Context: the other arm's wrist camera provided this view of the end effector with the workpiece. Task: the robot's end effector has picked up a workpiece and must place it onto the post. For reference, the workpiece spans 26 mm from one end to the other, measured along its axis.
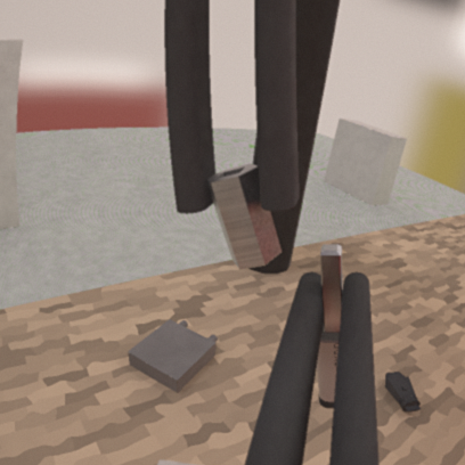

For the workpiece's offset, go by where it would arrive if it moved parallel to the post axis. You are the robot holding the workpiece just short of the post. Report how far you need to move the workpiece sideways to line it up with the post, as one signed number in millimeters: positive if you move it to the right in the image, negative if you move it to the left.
+22.4 mm
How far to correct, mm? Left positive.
-22.4 mm
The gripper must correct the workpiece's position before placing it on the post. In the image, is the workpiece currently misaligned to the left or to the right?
To the left
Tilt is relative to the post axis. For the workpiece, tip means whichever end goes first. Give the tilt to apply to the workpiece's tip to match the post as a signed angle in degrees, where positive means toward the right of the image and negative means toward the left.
-10°
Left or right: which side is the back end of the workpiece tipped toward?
Left
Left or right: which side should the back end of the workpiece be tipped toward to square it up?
Right
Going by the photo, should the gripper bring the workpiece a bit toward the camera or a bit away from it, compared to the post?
A bit away from the camera, 5.4 mm.
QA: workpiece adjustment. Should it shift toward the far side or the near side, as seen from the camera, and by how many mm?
Far side, 5.4 mm
